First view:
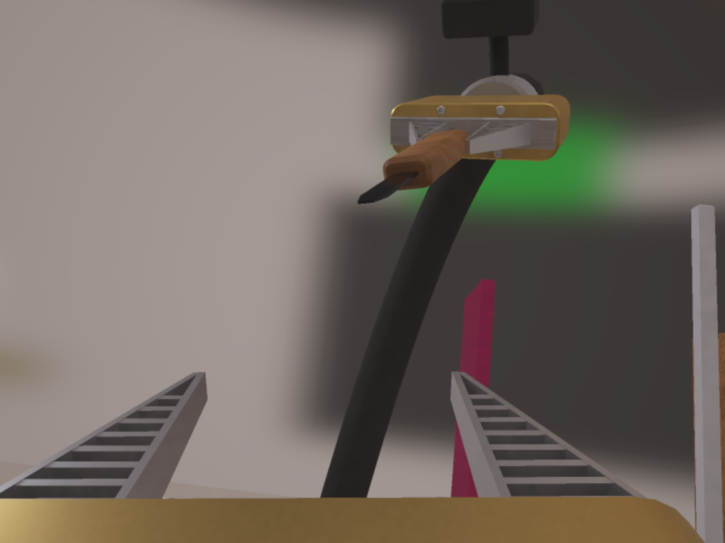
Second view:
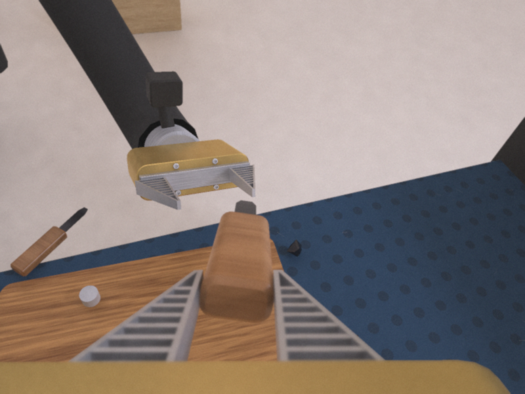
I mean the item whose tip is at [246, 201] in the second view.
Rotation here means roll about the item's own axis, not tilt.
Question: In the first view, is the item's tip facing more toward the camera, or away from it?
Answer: toward
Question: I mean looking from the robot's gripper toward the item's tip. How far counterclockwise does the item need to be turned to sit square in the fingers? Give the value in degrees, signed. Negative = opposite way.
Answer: 9
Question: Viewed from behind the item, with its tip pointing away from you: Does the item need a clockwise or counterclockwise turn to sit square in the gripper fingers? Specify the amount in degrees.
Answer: 9° counterclockwise
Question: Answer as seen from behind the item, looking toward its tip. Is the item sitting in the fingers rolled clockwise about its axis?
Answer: yes
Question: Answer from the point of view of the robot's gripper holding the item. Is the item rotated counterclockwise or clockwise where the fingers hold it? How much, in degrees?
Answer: 9° clockwise
